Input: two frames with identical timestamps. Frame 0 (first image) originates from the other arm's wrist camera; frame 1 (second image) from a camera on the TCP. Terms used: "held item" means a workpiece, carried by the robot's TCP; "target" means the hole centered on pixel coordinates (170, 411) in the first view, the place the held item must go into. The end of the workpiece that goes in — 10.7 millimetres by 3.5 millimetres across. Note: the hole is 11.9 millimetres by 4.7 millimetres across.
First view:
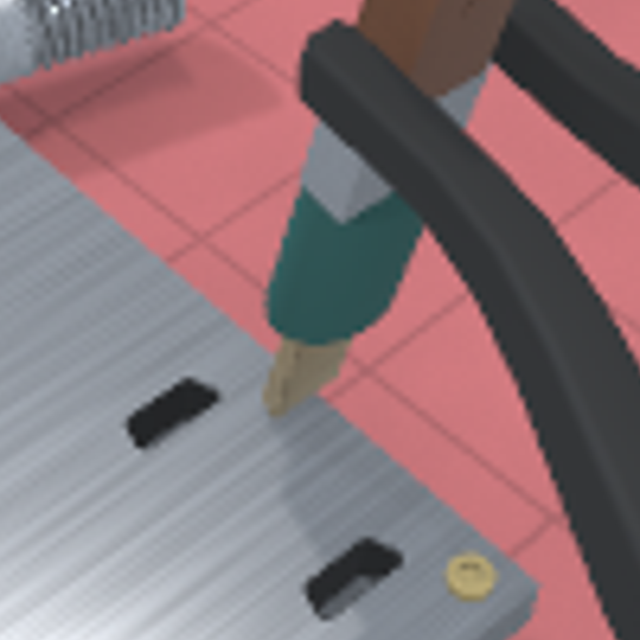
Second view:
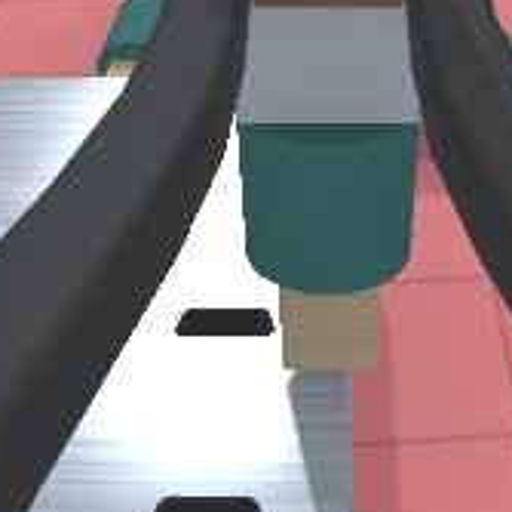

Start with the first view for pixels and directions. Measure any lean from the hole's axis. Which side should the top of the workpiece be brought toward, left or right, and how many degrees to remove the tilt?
Left, 9°

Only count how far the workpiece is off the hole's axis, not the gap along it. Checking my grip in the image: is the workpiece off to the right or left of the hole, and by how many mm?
Right, 14.7 mm

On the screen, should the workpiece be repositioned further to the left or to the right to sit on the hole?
It should be repositioned further to the left.

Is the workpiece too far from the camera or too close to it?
Too far from the camera, by 2.9 mm.

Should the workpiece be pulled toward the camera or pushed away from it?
pulled

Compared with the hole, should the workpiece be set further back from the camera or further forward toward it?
Further forward

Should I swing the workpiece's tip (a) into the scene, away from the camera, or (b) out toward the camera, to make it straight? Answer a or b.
b

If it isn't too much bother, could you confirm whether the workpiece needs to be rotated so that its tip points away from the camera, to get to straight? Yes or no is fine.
No
